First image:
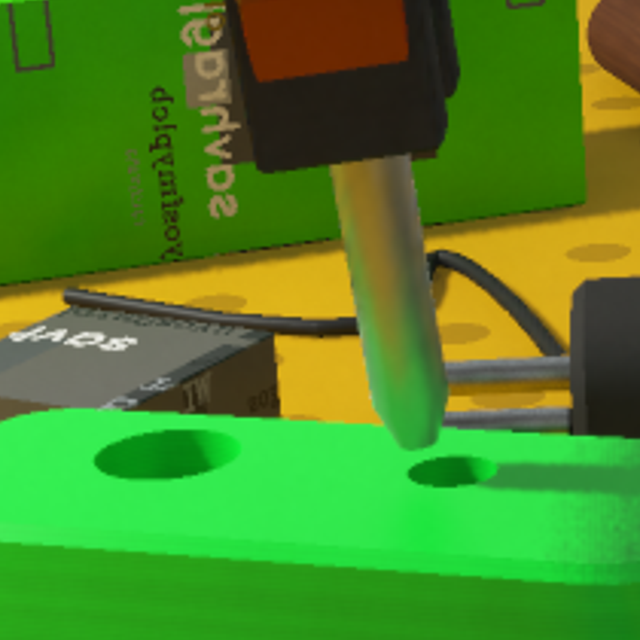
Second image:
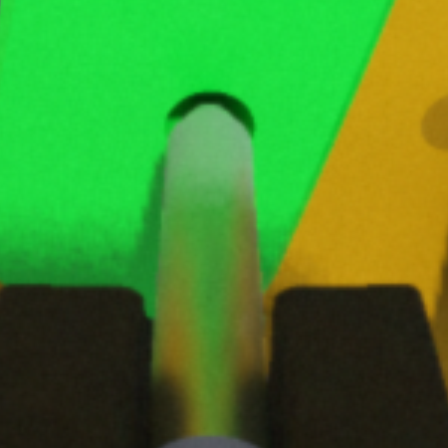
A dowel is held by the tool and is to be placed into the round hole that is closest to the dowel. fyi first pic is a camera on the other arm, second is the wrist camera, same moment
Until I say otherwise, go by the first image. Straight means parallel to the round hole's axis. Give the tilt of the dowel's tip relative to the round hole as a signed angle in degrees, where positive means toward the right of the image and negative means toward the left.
+5°
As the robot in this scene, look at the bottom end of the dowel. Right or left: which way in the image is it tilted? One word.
right
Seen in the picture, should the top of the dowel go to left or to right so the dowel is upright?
right
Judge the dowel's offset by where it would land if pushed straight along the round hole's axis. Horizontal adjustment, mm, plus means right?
3.3 mm
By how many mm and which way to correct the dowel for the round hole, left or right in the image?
3.3 mm right
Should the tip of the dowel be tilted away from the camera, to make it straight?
No
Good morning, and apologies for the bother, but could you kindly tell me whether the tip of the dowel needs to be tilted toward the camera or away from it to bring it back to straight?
Toward
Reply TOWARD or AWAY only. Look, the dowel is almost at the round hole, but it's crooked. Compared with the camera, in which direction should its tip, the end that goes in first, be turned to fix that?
TOWARD
